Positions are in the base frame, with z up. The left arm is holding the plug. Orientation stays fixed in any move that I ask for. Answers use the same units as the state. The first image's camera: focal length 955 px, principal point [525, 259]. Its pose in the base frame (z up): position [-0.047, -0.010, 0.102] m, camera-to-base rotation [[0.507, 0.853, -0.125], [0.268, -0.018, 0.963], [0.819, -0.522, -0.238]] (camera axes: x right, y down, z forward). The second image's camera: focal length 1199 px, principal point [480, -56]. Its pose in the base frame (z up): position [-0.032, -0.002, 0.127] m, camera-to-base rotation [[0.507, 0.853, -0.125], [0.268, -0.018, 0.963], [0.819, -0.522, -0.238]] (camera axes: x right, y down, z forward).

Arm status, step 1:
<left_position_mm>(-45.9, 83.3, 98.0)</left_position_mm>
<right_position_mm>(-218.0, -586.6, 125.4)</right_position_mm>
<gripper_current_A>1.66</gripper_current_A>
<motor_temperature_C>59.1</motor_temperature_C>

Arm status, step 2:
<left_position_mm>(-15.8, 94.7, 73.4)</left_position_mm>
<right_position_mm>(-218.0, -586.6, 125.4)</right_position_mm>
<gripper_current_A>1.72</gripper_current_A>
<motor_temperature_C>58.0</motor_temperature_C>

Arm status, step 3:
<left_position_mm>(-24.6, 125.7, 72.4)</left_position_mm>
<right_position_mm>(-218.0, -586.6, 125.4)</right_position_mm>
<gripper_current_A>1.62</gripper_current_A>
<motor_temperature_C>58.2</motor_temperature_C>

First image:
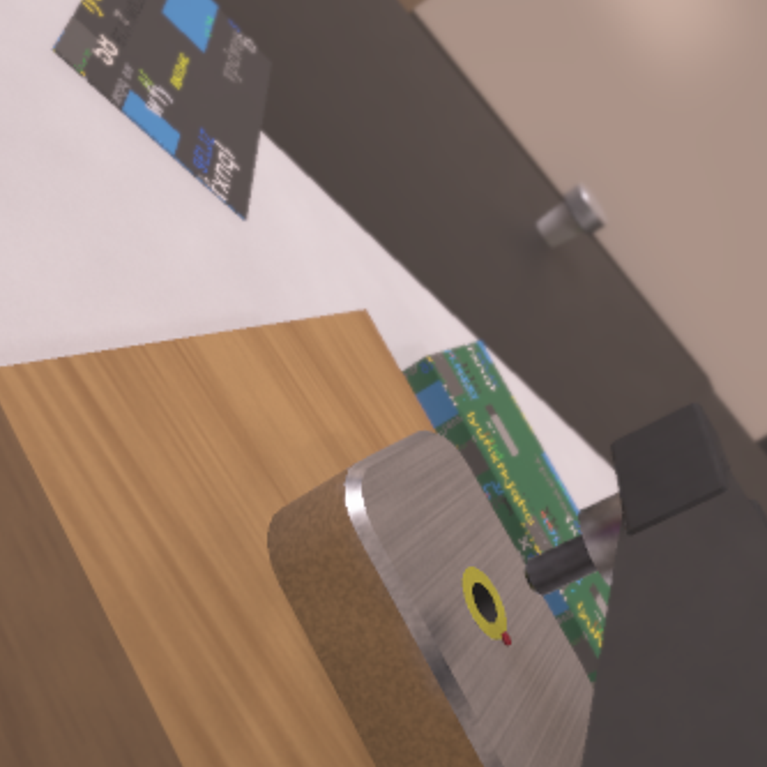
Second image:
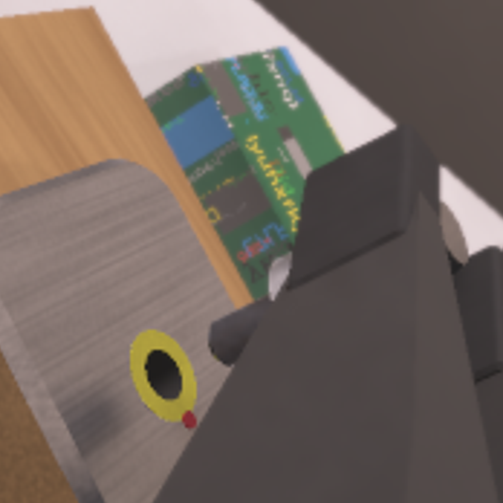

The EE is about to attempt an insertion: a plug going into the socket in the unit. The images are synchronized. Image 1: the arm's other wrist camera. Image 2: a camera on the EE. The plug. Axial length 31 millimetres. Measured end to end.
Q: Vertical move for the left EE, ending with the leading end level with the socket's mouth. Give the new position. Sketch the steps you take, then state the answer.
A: Now at (-24.6, 125.7, 72.4)
Move by (0.0, 0.0, -8.1)
x: -24.6 + 0.0 = -24.6
y: 125.7 + 0.0 = 125.7
z: 72.4 - 8.1 = 64.3
Answer: (-24.6, 125.7, 64.3)

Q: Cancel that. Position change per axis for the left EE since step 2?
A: (-8.8, 31.0, -1.0)
